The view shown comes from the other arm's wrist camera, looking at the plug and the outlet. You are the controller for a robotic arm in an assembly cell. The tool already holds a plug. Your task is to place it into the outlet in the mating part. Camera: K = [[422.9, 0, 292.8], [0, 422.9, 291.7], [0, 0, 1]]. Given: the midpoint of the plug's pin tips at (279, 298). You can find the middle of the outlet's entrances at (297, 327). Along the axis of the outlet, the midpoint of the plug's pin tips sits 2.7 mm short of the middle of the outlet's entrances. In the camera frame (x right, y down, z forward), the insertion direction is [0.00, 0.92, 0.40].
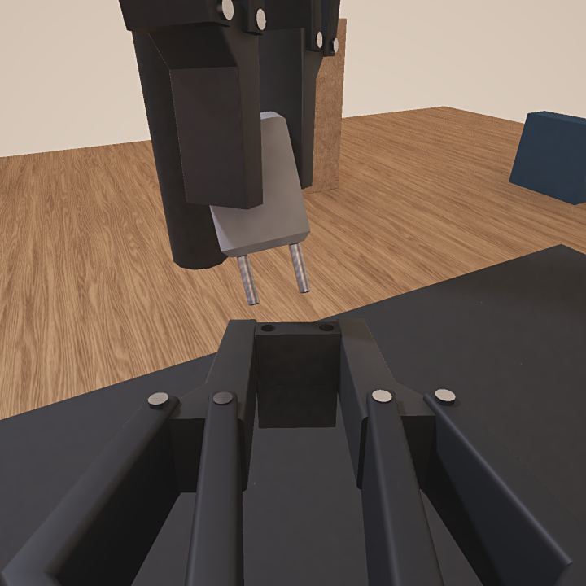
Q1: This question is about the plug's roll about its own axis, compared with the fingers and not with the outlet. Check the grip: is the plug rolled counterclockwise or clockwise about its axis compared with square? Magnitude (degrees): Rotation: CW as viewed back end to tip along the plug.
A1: 32° counterclockwise
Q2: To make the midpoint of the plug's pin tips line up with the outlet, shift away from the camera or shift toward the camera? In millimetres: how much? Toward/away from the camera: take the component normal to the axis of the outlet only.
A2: 17.6 mm toward
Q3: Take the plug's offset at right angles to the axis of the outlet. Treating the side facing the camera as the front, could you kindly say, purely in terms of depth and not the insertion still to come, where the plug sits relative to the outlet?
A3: Behind it
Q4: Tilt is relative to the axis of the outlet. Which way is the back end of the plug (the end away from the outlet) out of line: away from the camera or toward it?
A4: Away from the camera
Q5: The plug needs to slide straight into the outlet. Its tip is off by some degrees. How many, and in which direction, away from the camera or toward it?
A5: 16 degrees, toward the camera.
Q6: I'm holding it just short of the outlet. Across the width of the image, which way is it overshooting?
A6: To the left.
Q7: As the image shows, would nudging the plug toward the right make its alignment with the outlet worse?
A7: No
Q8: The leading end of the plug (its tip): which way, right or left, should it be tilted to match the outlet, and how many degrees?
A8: Left, 13°
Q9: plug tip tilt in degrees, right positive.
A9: 13
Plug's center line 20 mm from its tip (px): (266, 244)
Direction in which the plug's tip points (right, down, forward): [0.23, 0.97, 0.13]
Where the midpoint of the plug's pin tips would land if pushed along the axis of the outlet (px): (279, 305)
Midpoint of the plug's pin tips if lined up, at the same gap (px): (297, 320)
